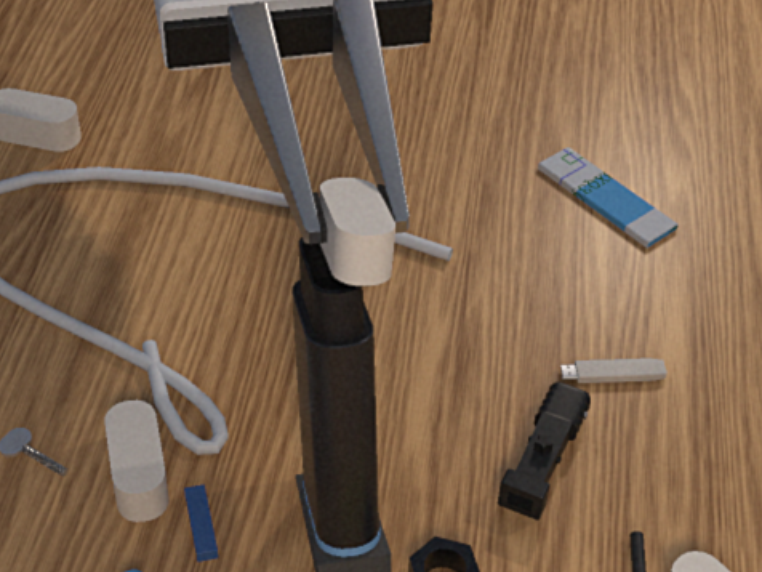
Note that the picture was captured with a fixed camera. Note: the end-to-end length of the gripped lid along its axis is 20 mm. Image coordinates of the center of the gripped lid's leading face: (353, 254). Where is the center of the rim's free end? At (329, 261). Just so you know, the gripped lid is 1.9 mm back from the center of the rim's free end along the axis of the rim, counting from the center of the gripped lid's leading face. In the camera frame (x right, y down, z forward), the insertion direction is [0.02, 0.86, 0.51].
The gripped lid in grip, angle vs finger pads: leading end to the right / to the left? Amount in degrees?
left, 6°
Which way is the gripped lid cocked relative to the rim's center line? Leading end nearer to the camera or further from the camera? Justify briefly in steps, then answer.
If it were straight, the gripped lid would be seen about 60° from end-on
It's seen about 64° from end-on
Its tail end leans 64 - 60 = 4° further from the camera, so its leading end points nearer to the camera
Final answer: nearer
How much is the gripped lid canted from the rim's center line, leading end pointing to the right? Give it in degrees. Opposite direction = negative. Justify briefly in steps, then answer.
Leading end at (353, 254)
10 mm back along its center line: (355, 230)
If it were straight, that would be at (352, 230)
The difference has a component of 2.7 px to the right
At about 2.74 px/mm, that's 2.7 / 2.74 = 1.0 mm
Its tail end leans asin(1.0 / 10) = 6° that way, so its leading end points to the left
Final answer: -6
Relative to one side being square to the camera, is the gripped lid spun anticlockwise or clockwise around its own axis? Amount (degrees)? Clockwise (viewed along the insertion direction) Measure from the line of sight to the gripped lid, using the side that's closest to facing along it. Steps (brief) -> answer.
Across its leading end, its midline runs from (324, 255) to (381, 253)
Square to the camera, that would run from (324, 252) to (382, 256)
So it's rolled about 13° anticlockwise
Final answer: anticlockwise, 13°
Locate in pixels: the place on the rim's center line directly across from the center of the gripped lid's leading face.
(329, 256)
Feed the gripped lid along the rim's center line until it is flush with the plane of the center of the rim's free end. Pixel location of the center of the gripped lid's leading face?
(353, 259)
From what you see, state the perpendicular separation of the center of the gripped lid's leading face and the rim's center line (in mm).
8.9 mm
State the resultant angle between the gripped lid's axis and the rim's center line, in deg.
6°
